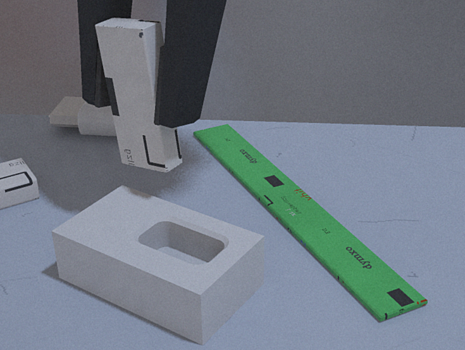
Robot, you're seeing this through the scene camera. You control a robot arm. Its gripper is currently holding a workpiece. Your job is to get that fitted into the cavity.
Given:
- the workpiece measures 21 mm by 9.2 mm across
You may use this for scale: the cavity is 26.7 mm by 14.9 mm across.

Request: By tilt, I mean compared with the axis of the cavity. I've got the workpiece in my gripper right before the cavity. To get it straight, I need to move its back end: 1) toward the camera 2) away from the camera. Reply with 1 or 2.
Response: 1
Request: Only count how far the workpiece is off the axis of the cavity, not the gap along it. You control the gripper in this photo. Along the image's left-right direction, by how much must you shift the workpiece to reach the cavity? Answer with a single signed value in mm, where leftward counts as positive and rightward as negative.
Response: -8 mm
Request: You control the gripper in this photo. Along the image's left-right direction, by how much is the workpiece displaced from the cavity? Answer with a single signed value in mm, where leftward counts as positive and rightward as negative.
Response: +8 mm
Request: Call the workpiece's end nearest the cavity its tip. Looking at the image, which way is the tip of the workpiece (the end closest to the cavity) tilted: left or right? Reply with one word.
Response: right
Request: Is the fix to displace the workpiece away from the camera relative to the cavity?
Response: No
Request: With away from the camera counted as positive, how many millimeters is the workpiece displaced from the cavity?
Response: 34 mm
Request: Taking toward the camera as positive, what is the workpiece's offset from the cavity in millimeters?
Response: -34 mm
